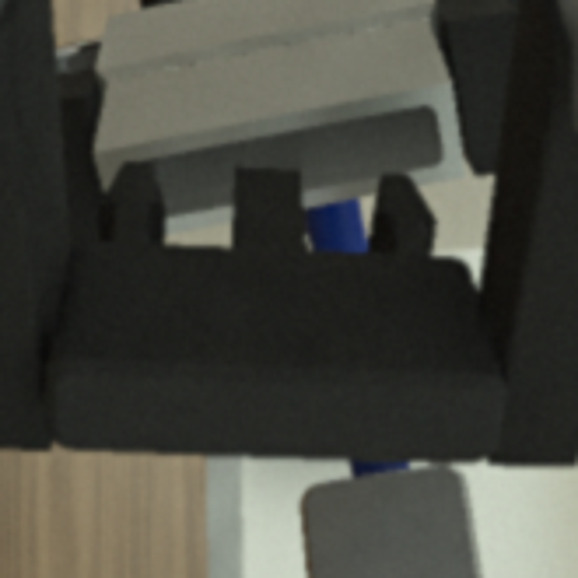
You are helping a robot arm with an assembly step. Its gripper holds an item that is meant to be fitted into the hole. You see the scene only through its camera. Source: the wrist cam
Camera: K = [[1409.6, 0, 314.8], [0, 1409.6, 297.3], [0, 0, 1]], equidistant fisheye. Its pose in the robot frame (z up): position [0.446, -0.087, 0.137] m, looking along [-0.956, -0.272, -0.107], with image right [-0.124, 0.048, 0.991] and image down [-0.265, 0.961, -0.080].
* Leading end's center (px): (265, 194)
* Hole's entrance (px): (281, 164)
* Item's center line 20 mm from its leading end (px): (269, 281)
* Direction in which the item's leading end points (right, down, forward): [-0.05, -0.51, 0.86]
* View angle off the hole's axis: 26°
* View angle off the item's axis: 27°
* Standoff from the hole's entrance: 4.4 mm
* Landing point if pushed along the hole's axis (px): (264, 177)
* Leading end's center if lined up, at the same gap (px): (282, 180)
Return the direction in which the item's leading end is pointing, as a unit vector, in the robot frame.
[-0.68, -0.73, -0.10]
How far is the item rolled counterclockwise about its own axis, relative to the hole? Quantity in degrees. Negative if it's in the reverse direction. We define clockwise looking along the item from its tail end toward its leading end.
-15
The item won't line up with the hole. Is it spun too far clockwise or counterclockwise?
It's spun 15° too far clockwise.
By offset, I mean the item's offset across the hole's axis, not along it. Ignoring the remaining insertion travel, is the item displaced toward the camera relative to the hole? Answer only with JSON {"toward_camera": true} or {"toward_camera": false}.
{"toward_camera": false}
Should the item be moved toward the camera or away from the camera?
toward the camera
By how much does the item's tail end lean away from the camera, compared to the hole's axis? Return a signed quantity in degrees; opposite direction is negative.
0
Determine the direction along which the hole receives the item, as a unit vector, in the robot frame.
[-0.68, -0.73, -0.10]
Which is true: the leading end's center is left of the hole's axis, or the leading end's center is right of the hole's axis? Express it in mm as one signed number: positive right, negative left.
-2.0
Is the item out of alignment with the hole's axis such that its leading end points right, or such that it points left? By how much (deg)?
0°
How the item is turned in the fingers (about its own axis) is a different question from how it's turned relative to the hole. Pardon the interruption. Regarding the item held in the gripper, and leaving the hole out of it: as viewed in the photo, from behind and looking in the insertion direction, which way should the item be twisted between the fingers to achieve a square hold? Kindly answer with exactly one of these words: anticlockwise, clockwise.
anticlockwise
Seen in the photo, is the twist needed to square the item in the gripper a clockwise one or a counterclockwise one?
It's a counterclockwise twist.
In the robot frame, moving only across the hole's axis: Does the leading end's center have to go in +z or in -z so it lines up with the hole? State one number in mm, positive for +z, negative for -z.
2.2
